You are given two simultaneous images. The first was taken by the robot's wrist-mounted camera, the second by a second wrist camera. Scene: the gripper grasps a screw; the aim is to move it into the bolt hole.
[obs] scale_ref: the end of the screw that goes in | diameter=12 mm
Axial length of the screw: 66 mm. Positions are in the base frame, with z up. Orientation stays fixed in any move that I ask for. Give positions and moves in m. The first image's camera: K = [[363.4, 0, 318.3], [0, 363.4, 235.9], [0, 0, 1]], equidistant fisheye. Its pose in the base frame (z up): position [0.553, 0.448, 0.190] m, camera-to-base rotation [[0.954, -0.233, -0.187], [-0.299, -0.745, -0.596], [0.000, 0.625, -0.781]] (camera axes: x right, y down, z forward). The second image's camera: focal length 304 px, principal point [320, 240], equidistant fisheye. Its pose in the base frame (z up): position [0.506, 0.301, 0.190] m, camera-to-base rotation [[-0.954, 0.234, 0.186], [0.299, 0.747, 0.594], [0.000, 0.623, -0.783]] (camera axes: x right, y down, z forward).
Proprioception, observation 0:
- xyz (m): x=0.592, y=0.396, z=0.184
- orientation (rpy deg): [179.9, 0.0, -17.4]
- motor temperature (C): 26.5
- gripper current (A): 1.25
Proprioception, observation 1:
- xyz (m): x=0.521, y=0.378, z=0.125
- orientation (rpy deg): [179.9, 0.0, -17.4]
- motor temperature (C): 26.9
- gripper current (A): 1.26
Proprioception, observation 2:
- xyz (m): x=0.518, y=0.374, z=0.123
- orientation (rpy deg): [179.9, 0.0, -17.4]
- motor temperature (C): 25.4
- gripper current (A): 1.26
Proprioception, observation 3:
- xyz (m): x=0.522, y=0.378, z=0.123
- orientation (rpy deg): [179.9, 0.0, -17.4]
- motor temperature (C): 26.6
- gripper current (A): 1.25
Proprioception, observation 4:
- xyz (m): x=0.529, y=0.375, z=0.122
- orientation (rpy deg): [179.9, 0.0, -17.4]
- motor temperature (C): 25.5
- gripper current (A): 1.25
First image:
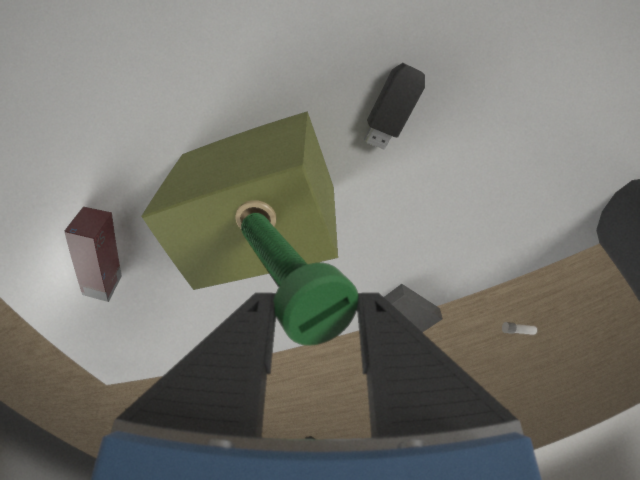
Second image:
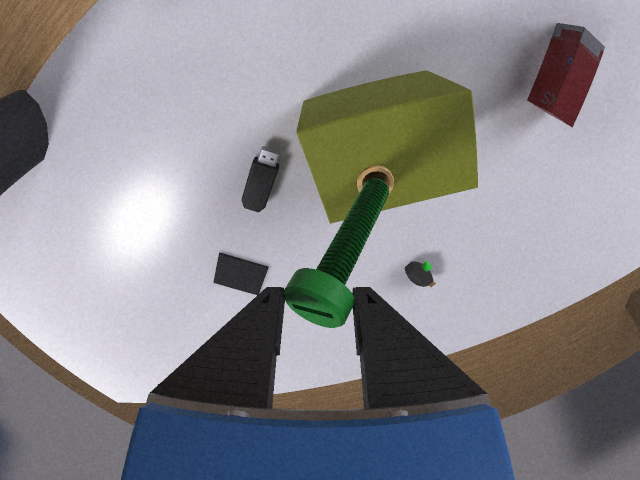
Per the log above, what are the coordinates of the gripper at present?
x=0.529, y=0.375, z=0.122

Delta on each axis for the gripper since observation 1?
x=0.008, y=-0.003, z=-0.003

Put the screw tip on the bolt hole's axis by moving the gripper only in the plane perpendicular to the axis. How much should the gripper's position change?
x=0.000, y=0.000, z=0.000
